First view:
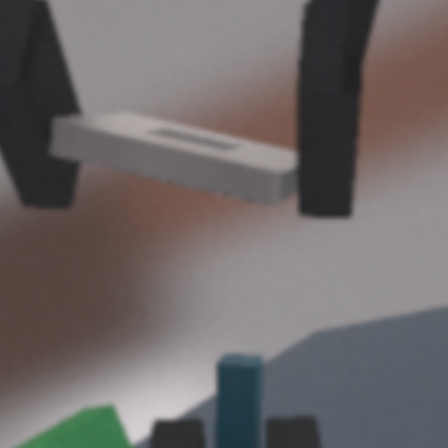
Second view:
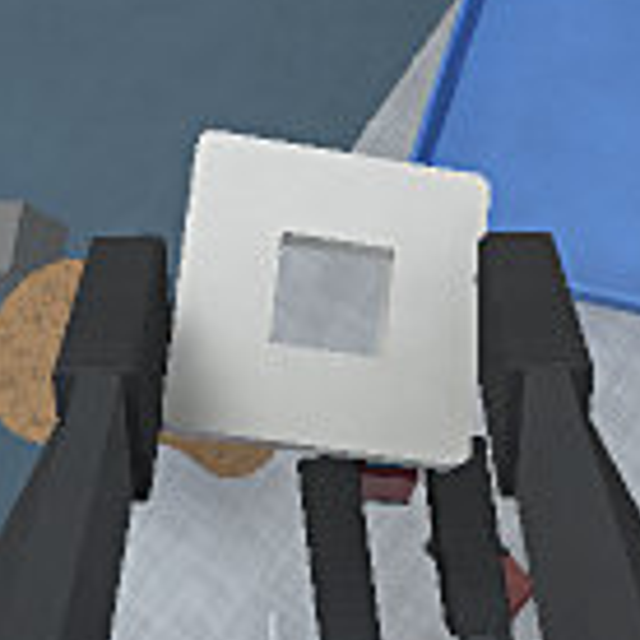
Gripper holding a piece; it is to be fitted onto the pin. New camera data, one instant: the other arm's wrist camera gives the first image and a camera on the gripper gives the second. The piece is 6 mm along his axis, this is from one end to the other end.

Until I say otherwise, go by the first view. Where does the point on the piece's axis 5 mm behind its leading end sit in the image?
(194, 144)
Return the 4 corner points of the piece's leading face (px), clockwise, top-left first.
(45, 153), (123, 141), (310, 185), (274, 208)
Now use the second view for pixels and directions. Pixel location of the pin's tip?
(397, 421)
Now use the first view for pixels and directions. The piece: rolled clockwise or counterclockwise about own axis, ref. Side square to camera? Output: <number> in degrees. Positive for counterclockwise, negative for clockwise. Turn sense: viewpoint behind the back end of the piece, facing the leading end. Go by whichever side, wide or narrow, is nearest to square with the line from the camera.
-14
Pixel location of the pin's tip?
(240, 359)
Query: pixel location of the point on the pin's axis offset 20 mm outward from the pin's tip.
(242, 256)
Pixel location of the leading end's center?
(189, 170)
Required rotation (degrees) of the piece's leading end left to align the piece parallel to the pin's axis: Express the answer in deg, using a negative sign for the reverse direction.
-10
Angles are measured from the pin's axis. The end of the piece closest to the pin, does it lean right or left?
It leans left.
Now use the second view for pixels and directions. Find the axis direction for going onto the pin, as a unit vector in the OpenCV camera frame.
[0.00, 0.29, 0.96]
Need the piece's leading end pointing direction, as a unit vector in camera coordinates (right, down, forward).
[-0.18, 0.27, 0.94]
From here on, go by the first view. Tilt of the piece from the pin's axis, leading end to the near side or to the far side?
Far side
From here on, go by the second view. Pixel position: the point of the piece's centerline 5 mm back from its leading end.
(331, 296)
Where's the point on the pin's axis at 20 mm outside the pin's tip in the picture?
(403, 397)
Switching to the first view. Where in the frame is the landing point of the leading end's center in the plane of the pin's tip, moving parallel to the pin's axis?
(189, 342)
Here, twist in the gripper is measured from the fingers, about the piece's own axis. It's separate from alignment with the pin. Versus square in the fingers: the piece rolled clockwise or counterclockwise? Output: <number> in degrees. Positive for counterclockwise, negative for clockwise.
-6
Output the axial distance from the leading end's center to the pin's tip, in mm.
34
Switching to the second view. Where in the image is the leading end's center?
(324, 305)
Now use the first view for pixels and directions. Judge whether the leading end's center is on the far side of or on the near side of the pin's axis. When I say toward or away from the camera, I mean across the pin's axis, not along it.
Far side
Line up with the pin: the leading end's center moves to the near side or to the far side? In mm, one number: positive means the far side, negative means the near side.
-12
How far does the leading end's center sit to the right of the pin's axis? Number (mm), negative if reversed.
-10
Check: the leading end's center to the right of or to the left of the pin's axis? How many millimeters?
10 mm left
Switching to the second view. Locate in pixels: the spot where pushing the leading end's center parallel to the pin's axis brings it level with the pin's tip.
(325, 359)
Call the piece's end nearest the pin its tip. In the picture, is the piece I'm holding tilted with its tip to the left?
Yes
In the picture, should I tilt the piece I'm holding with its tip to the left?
No
